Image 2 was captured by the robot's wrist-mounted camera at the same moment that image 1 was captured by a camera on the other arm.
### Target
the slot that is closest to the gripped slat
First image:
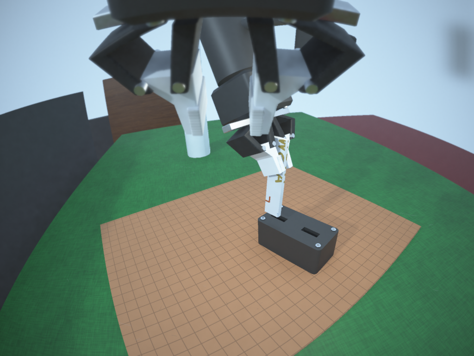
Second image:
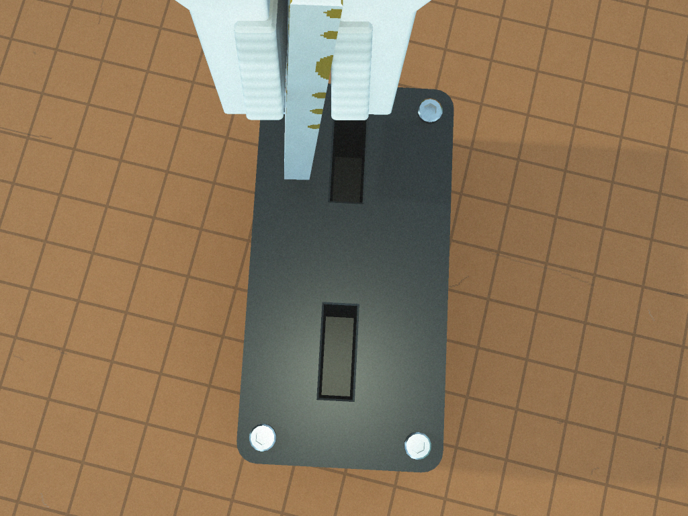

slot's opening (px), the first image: (279, 217)
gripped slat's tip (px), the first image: (272, 213)
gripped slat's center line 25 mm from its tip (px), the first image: (274, 193)
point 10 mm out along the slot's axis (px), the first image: (279, 209)
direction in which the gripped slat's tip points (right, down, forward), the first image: [-0.02, 0.91, 0.41]
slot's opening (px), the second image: (348, 157)
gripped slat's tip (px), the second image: (297, 137)
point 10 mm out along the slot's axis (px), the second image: (349, 144)
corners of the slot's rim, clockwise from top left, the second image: (334, 113), (366, 115), (362, 202), (329, 200)
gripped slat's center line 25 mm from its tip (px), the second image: (300, 100)
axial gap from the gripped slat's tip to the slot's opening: 10.4 mm
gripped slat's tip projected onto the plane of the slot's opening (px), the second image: (299, 151)
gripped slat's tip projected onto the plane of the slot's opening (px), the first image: (272, 221)
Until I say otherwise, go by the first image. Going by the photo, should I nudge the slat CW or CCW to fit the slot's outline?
Nudge it 3° CW.
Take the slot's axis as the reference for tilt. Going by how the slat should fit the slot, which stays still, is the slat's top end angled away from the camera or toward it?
The top end is angled 2 degrees away from the camera.
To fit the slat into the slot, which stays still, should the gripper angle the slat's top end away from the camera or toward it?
Angle the top end 2 degrees toward the camera.
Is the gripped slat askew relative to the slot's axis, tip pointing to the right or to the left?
left
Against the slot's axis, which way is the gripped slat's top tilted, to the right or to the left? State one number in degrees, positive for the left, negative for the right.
-5
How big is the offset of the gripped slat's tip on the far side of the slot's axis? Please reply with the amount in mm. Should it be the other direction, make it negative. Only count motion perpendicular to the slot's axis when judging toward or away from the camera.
-8.1
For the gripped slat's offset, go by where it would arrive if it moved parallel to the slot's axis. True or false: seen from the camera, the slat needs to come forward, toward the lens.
False
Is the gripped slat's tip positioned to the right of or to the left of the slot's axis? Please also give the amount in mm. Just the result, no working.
7.5 mm left
